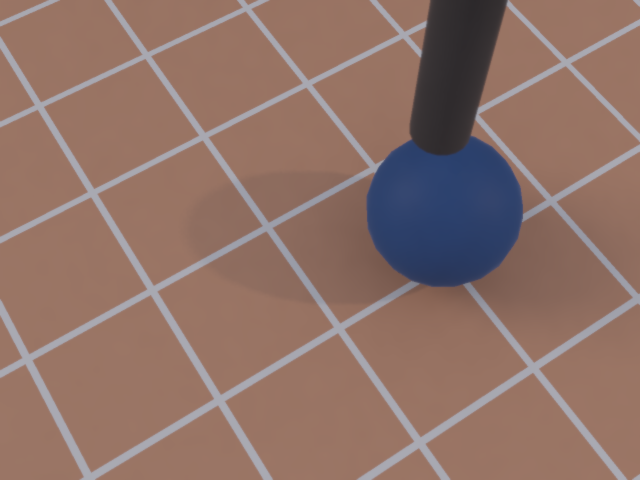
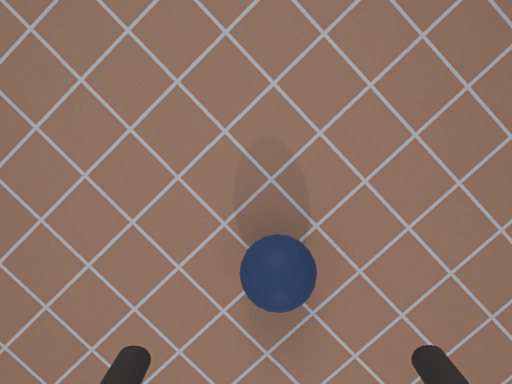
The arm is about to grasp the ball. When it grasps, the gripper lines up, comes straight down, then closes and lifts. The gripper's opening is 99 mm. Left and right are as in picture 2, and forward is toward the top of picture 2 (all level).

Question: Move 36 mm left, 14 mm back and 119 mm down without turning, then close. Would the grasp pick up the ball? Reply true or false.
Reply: false

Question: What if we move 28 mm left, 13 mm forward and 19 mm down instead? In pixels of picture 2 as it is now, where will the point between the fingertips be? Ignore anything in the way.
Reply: (213, 306)
